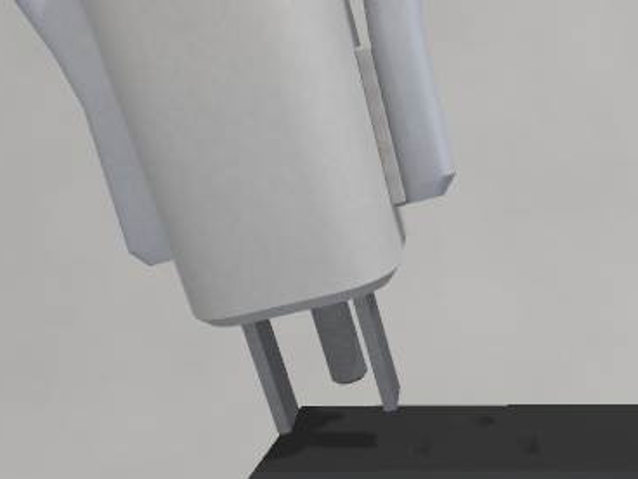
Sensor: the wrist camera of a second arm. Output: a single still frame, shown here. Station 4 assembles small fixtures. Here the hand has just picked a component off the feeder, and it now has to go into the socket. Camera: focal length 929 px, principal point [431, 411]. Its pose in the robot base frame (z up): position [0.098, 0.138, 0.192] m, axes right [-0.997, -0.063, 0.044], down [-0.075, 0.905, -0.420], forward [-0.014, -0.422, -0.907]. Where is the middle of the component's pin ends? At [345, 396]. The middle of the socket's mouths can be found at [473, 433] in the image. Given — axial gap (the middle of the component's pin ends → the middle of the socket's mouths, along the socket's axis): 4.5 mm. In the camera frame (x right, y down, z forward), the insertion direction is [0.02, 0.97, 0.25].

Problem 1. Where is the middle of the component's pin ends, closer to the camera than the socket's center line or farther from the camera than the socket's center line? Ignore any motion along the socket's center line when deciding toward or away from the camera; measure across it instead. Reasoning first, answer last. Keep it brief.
Leading end at [345, 396], socket at [473, 433]
Gap along the axis ≈ 4.5 mm
Pushed straight in, it lands at [347, 431]
Its miss has a component of 4.7 px farther from the camera
Scale that way ≈ 2.22 px/mm
Offset = 4.7 / 2.22 = 2.1 mm
Answer: farther

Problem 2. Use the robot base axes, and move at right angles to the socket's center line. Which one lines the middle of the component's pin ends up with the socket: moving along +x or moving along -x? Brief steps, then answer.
Move right ≈ 15.6 mm, along [-0.99, -0.09, 0.03]
Move farther from the camera ≈ -2.1 mm, along [0.03, -0.63, -0.77]
x: 15.6 × -0.99 + -2.1 × 0.03 = -15.5 mm
Answer: -x

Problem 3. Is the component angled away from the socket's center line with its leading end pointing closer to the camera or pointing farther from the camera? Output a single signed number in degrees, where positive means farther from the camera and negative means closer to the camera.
9

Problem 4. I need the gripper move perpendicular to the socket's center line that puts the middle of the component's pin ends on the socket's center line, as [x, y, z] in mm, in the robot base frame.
[-15.6, -0.1, 2.1]

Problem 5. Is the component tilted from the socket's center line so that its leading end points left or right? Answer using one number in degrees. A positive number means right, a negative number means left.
13

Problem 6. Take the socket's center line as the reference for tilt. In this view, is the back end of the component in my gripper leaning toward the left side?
Yes

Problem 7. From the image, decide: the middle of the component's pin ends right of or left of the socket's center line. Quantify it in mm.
15.6 mm left

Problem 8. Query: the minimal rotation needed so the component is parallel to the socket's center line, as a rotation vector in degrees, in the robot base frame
[9, -7, -10]
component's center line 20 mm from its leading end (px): [298, 239]
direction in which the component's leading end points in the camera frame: [0.24, 0.89, 0.39]
